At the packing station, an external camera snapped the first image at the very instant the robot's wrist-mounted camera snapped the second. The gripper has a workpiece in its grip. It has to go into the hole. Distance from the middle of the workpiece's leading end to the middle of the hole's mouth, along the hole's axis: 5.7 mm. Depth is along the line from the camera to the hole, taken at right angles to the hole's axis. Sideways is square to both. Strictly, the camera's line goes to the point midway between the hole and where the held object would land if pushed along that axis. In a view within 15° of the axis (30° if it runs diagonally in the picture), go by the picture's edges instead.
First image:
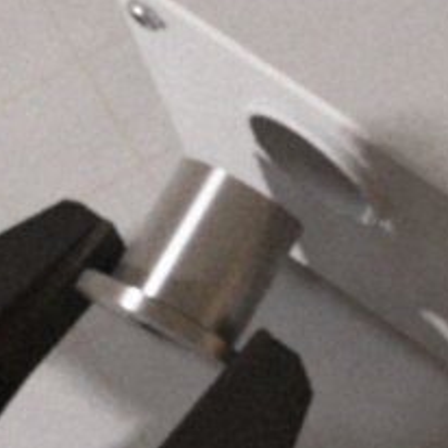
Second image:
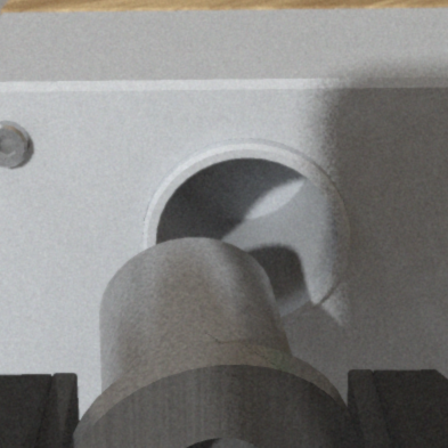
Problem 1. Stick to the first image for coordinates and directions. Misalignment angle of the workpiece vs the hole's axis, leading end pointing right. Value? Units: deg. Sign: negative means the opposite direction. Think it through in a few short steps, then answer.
Leading end at [243, 194]
10 mm back along its center line: [196, 272]
If it were straight, that would be at [183, 262]
The difference has a component of 16.1 px right
At about 9.41 px/mm, that's 16.1 / 9.41 = 1.7 mm
Its tail end leans asin(1.7 / 10) = 10° that way, so its leading end points left
Answer: -10

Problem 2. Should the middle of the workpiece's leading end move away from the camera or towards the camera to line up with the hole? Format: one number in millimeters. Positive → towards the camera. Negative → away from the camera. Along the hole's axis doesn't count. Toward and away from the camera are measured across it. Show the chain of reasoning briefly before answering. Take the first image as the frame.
The first image: leading end at [243, 194], hole at [309, 167]
The second image: leading end at [187, 311], hole at [246, 242]
Let g be the gap along the axis, d the offset away from the first image's camera, and s the offset to the right in the first image
s ≈ -3.6 mm
In the first image it looks 6.9 mm out along the axis: 0.97 g + 0.26 d = 6.9
In the second image it looks 5.3 mm out along the axis: 0.47 g + 0.78 d + 0.41 s = 5.3
Solving: g = 5.7 mm, d = 5.2 mm
Answer: 5.2

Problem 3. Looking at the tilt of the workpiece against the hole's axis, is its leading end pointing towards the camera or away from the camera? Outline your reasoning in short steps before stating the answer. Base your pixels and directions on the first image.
Leading end at [243, 194]
10 mm back along its center line: [196, 272]
If it were straight, that would be at [183, 262]
The difference has a component of 1.4 px away from the camera
At about 1.81 px/mm, that's 1.4 / 1.81 = 0.8 mm
Its tail end leans asin(0.8 / 10) = 5° that way, so its leading end points towards the camera
Answer: Towards
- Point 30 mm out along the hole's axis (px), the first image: [128, 379]
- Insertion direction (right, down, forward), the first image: [0.58, -0.76, 0.29]
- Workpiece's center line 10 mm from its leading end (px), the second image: [201, 398]
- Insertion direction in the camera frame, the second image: [0.00, -0.24, 0.97]
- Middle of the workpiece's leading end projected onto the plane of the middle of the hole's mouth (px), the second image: [188, 276]
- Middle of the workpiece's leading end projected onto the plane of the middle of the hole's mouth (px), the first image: [276, 155]
